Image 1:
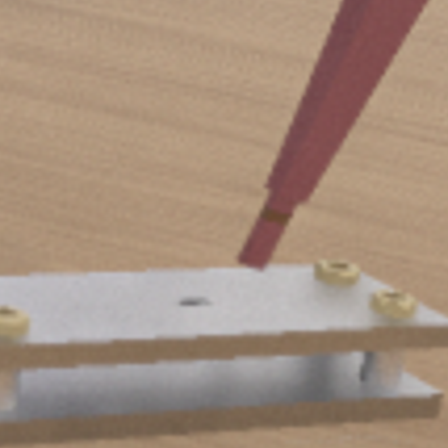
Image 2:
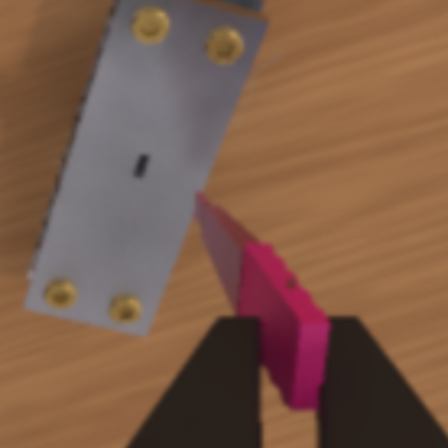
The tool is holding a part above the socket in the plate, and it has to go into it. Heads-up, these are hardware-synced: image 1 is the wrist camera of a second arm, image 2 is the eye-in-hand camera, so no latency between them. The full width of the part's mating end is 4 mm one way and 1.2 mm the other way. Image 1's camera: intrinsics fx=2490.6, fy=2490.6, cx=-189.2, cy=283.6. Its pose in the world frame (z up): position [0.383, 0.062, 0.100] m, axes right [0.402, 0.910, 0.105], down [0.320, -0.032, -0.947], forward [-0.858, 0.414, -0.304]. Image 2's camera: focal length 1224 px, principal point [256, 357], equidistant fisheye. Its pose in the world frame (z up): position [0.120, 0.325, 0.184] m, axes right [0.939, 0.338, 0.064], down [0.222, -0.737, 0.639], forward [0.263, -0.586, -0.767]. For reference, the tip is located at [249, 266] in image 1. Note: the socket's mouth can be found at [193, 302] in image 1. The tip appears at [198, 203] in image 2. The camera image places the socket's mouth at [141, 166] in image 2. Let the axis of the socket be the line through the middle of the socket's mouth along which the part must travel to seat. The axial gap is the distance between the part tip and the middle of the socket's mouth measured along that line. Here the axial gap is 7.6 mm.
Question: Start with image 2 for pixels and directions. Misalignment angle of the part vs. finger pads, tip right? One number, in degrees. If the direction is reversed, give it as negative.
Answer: -14

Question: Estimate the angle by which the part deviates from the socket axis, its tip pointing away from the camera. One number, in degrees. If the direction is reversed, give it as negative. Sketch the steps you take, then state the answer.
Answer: Tip at [198, 203]
50 mm back along its center line: [279, 322]
If it were straight, that would be at [208, 414]
The difference has a component of 78.9 px closer to the camera
At about 6.1 px/mm, that's 78.9 / 6.1 = 12.9 mm
Its tail end leans asin(12.9 / 50) = 15° that way, so its tip points farther from the camera
So: 15

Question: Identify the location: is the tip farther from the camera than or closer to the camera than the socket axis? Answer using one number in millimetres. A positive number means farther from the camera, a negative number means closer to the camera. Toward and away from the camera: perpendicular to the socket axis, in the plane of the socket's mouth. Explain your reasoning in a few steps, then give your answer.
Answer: Image 2: tip at [198, 203], socket at [141, 166]
Image 1: tip at [249, 266], socket at [193, 302]
Let g be the gap along the axis, d the offset away from image 2's camera, and s the offset to the right in image 2
s ≈ 9.0 mm
In image 2 it looks 5.8 mm out along the axis: 0.51 g + 0.86 d - 0.04 s = 5.8
In image 1 it looks 5.1 mm out along the axis: 0.96 g - 0.23 d - 0.18 s = 5.1
Solving: g = 7.6 mm, d = 2.6 mm
So: 2.6
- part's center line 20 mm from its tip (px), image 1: [328, 109]
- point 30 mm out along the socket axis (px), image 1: [233, 56]
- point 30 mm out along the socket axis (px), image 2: [138, 272]
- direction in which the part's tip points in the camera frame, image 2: [-0.24, -0.41, 0.88]
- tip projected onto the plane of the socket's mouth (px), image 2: [197, 179]
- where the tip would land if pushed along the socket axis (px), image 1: [239, 328]

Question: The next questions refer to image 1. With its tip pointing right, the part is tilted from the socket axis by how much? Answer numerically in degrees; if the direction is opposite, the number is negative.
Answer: -17
